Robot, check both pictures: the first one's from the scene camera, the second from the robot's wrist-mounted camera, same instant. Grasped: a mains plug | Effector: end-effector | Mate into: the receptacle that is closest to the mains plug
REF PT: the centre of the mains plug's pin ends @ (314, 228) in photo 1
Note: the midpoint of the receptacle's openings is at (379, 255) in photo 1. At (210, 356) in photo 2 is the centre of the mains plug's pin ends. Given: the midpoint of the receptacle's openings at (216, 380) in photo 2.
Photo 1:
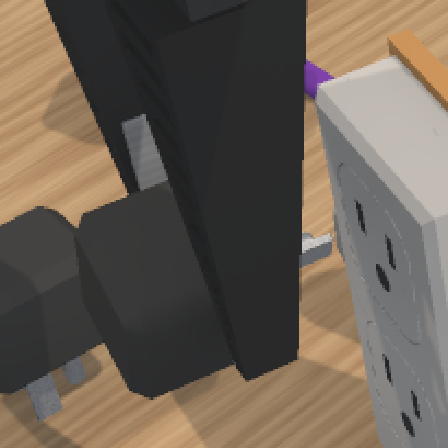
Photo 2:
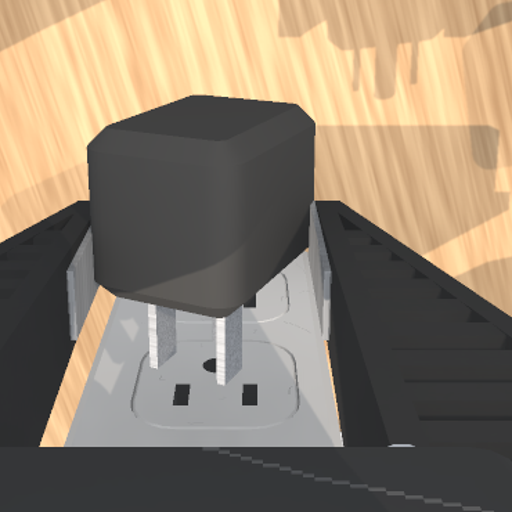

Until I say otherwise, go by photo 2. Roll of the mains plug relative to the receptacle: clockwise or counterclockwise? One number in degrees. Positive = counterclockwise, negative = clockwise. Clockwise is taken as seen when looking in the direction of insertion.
-26
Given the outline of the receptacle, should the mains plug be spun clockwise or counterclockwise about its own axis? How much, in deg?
26 degrees counterclockwise
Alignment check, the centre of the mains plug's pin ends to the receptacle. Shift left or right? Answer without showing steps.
right
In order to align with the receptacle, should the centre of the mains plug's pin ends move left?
no
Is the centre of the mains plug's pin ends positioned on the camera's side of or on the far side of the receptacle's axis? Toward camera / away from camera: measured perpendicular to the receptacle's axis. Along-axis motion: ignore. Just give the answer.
camera's side
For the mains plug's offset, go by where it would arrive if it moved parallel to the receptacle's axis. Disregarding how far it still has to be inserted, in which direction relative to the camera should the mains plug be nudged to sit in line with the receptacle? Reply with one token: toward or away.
away
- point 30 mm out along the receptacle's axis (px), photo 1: (239, 314)
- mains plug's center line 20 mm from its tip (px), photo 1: (217, 268)
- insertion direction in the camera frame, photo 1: [0.86, -0.42, 0.31]
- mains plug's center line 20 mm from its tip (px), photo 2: (208, 248)
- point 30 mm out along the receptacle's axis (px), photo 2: (215, 233)
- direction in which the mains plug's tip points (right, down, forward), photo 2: [0.00, 0.96, 0.27]
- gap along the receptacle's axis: 12.0 mm
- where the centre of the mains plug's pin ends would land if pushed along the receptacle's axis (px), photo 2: (211, 417)
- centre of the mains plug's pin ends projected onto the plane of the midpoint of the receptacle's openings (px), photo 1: (371, 204)
